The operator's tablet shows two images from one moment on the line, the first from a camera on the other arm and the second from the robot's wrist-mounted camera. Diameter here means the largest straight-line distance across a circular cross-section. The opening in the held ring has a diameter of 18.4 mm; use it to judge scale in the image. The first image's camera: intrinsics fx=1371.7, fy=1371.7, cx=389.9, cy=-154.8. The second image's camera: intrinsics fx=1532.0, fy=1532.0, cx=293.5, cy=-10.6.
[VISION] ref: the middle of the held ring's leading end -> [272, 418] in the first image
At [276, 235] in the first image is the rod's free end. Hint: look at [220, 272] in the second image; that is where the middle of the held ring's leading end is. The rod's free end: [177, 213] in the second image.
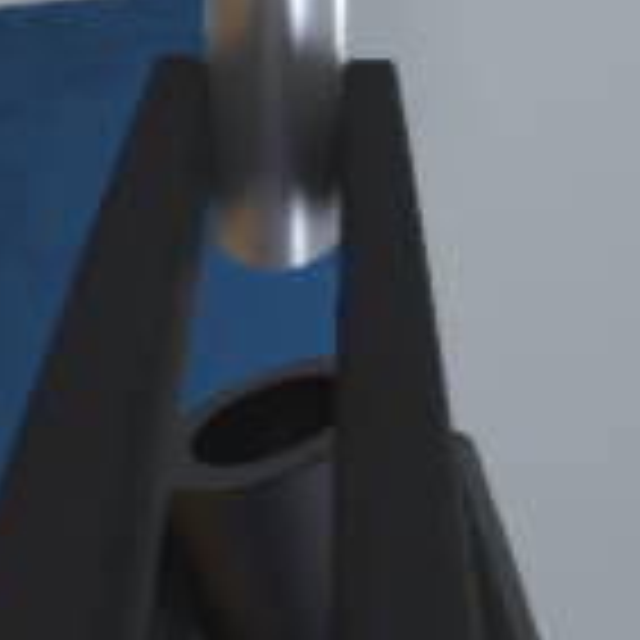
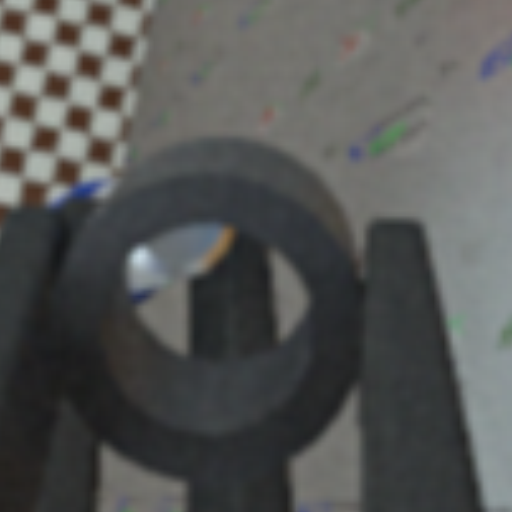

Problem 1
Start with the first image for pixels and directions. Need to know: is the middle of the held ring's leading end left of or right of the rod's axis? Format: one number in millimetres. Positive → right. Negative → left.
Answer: -1

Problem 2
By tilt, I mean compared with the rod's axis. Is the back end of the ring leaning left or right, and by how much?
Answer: Right, 17°

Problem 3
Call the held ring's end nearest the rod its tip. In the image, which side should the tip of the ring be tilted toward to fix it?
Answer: Right

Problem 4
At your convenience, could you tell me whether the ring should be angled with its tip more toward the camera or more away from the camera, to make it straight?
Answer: Toward

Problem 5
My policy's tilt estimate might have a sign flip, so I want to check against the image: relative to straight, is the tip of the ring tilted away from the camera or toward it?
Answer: The tip is tilted away from the camera.
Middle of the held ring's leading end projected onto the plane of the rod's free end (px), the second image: [176, 284]
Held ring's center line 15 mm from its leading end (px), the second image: [210, 315]
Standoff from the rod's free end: 18 mm

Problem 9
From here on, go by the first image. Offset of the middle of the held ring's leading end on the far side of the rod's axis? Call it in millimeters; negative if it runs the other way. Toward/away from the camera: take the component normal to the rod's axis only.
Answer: -8

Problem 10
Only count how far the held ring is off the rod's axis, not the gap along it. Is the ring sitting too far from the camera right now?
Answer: No
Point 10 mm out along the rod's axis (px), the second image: [200, 203]
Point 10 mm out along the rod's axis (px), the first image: [276, 308]
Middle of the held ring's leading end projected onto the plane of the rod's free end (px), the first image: [270, 285]
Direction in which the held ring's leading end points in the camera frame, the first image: [-0.29, -0.96, -0.04]

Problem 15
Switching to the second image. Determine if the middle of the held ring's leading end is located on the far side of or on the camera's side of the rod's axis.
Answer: Camera's side

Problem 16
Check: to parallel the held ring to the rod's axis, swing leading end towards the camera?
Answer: Yes

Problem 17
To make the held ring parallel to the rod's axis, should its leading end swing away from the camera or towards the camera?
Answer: Towards
